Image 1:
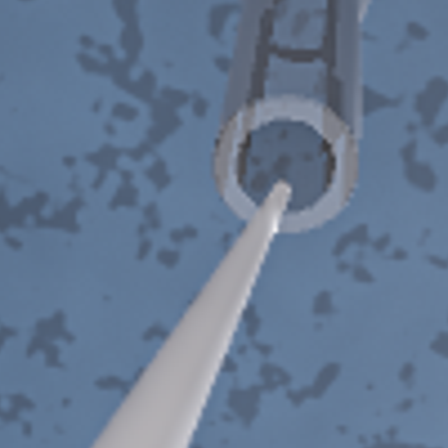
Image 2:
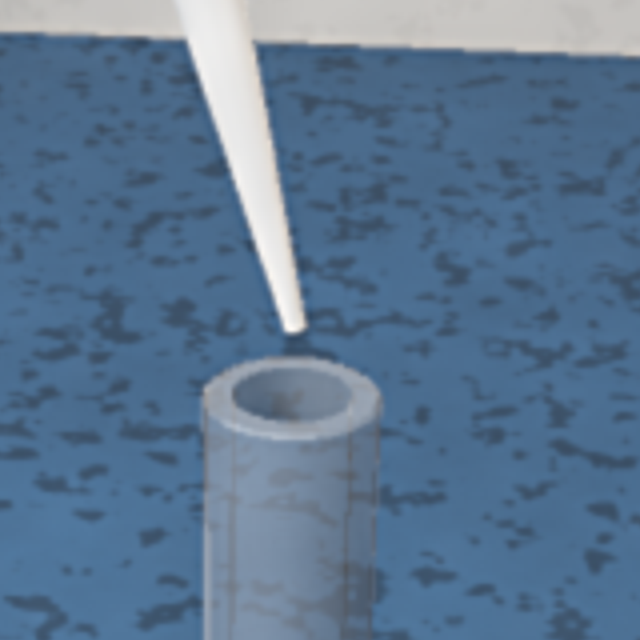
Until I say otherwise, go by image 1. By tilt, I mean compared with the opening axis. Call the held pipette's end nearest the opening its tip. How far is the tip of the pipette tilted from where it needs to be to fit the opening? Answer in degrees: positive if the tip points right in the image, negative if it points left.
+14°

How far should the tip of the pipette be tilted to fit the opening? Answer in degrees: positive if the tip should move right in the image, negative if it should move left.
-14°

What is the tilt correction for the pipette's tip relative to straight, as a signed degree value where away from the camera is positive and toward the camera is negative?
+12°
